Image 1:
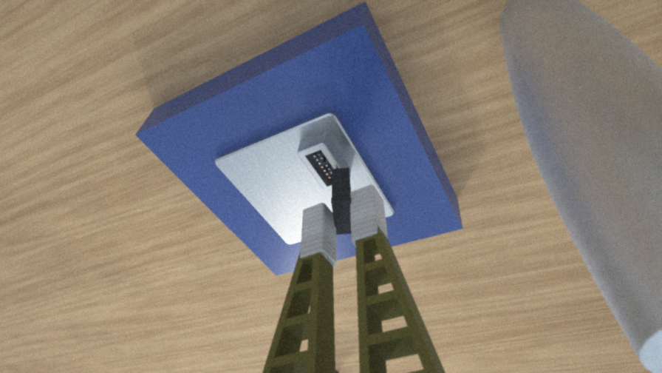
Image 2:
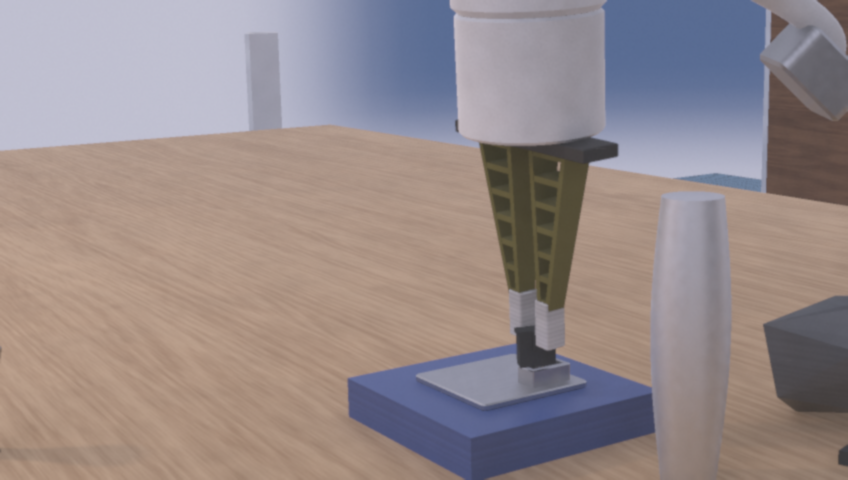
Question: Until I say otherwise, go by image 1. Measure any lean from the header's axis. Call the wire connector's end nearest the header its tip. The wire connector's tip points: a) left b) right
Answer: a
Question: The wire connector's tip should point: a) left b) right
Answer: b
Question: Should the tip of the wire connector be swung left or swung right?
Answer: It should be swung right.
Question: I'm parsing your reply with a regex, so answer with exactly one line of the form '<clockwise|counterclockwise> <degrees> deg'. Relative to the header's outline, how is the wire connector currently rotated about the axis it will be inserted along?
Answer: clockwise 23 deg
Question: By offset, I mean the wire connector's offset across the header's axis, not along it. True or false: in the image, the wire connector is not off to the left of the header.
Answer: True
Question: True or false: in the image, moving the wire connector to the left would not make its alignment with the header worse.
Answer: True
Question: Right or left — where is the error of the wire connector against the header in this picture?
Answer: Right
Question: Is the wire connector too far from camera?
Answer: Yes
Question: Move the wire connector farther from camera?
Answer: No
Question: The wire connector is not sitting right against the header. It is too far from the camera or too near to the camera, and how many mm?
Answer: Too far from the camera, by 4.0 mm.
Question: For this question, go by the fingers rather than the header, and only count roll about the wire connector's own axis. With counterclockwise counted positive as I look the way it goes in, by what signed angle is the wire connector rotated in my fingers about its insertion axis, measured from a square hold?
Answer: -23°
